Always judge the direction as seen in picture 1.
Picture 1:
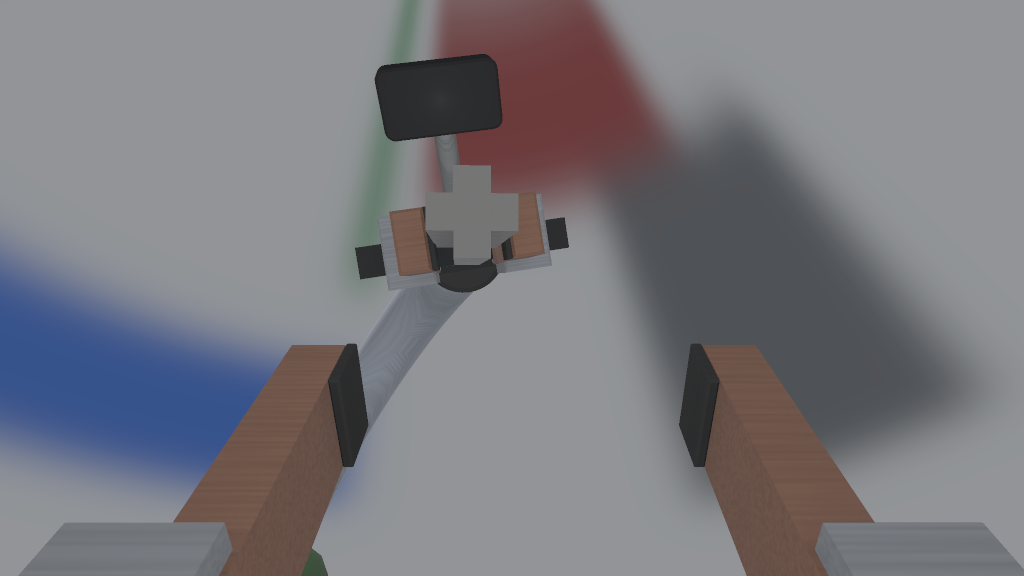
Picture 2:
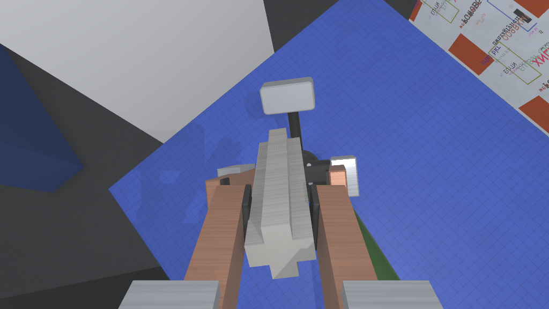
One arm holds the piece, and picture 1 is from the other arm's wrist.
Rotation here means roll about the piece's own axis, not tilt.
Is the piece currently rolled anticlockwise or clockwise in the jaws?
clockwise
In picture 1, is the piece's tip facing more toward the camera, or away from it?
toward
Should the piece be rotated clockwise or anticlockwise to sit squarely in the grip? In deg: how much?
9° anticlockwise
